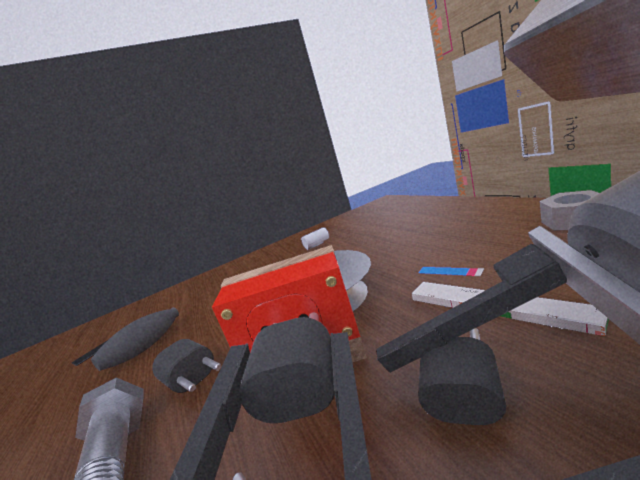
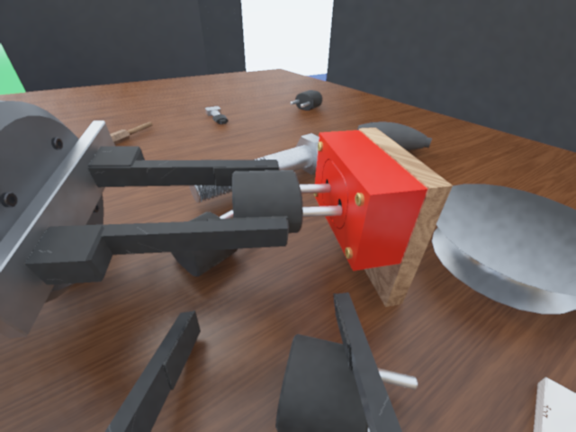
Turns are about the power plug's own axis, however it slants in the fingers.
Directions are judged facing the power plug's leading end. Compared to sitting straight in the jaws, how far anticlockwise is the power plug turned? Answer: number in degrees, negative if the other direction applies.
-8
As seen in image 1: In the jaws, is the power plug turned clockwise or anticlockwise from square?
Anticlockwise
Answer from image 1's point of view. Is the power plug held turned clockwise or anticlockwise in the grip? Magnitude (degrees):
Anticlockwise, 8°
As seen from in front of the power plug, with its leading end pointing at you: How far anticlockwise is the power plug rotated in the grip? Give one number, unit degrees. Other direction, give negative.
-8
